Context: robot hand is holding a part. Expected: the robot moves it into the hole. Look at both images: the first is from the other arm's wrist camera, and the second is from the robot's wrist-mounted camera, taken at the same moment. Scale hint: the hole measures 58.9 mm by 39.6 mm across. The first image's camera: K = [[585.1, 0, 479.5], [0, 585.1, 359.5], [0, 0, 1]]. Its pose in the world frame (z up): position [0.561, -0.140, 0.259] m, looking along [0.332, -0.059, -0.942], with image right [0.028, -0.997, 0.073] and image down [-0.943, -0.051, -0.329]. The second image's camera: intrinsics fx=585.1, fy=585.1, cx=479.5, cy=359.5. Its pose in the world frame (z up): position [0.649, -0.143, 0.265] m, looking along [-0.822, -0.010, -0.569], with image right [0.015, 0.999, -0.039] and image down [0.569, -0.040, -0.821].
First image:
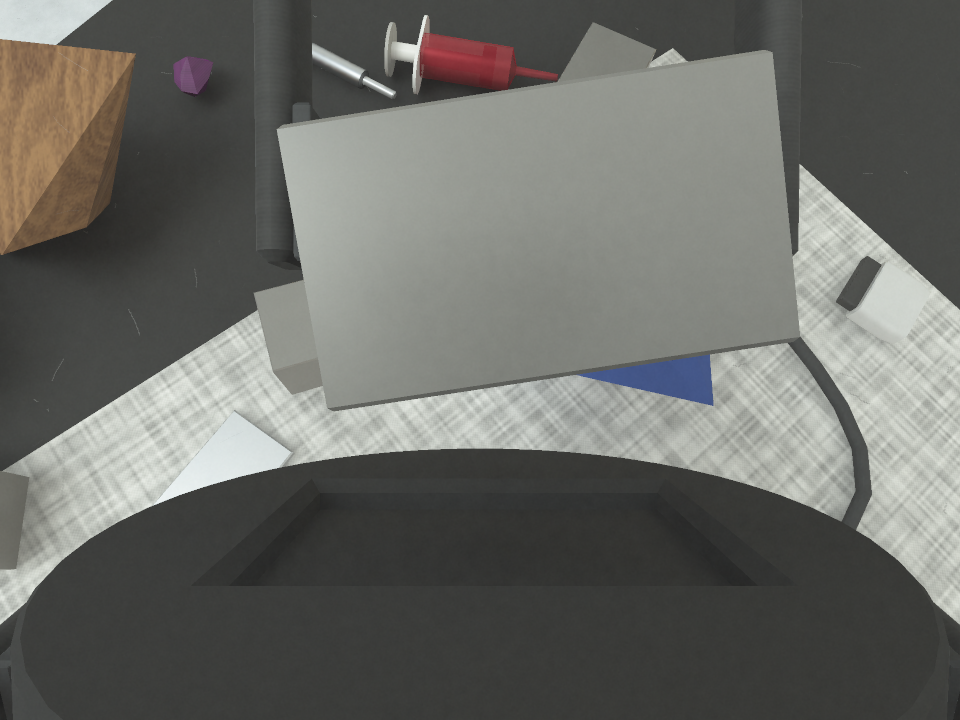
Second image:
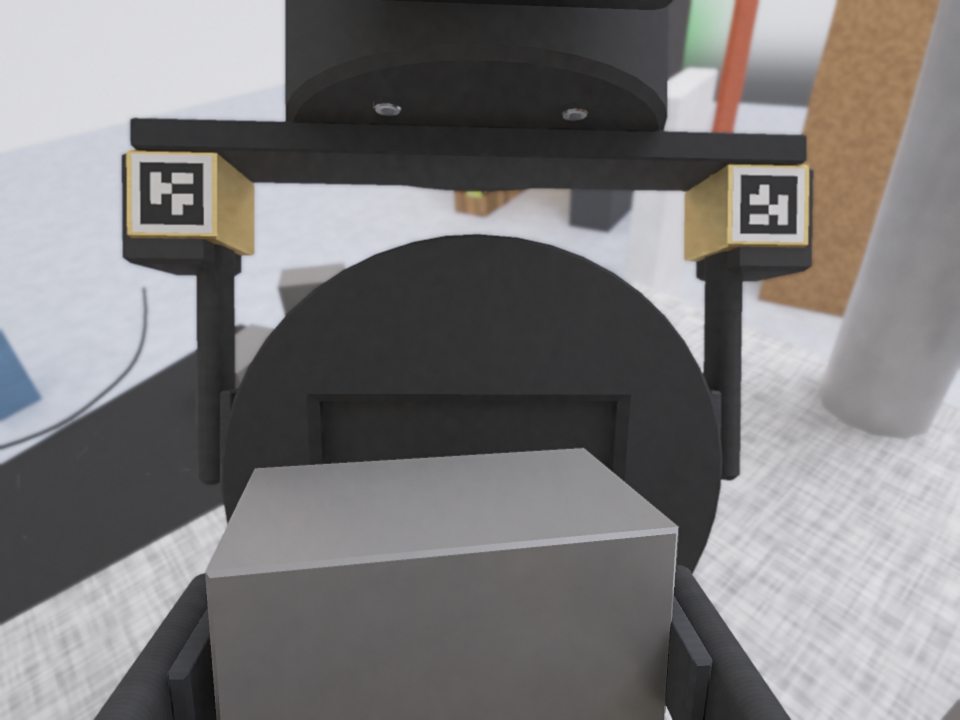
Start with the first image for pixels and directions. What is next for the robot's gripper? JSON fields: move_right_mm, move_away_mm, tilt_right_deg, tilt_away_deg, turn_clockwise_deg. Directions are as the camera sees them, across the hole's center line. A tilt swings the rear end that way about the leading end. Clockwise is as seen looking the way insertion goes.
{"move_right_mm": -7.5, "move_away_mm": 0.7, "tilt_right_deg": 8, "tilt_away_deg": 3, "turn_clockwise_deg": 0}

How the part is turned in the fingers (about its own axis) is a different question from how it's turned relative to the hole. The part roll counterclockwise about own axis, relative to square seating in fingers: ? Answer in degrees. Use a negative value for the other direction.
0
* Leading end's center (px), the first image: (545, 362)
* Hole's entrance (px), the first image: (490, 518)
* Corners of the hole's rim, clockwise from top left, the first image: (218, 577), (319, 481), (657, 481), (769, 577)
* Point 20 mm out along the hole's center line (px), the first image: (490, 376)
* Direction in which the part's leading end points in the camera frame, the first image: [0.15, 0.98, 0.10]
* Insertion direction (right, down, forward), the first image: [0.00, 1.00, 0.05]
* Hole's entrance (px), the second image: (469, 498)
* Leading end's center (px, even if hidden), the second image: (429, 552)
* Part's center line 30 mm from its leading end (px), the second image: (460, 679)
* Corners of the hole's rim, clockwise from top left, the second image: (317, 404), (620, 404), (607, 584), (325, 589)
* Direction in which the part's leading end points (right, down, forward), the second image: [-0.20, -0.17, 0.97]
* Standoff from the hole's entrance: 22.0 mm
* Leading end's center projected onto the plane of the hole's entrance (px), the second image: (432, 493)
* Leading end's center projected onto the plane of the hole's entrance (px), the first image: (544, 520)
